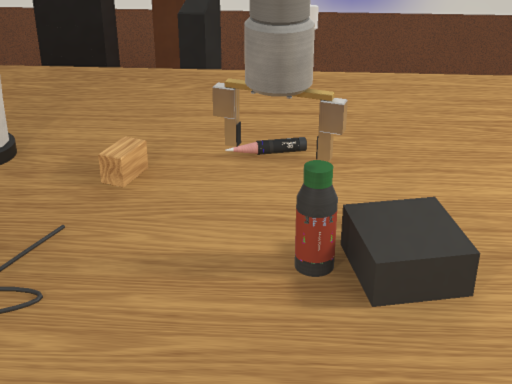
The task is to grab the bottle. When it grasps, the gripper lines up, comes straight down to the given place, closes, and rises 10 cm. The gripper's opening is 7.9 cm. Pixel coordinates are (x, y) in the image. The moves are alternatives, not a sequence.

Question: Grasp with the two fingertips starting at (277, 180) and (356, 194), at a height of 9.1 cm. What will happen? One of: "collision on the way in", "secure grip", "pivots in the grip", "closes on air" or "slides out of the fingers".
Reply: secure grip

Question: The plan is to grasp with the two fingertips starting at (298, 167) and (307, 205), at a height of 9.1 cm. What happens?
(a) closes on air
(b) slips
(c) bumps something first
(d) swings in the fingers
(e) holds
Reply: b

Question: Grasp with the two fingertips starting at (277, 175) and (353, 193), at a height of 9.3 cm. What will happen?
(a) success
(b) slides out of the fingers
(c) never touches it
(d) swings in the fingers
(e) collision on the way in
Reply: a

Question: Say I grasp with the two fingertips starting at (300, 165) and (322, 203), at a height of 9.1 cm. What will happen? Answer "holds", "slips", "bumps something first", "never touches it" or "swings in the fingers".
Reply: holds

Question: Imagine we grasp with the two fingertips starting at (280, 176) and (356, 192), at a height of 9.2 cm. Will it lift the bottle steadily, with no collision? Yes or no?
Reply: Yes
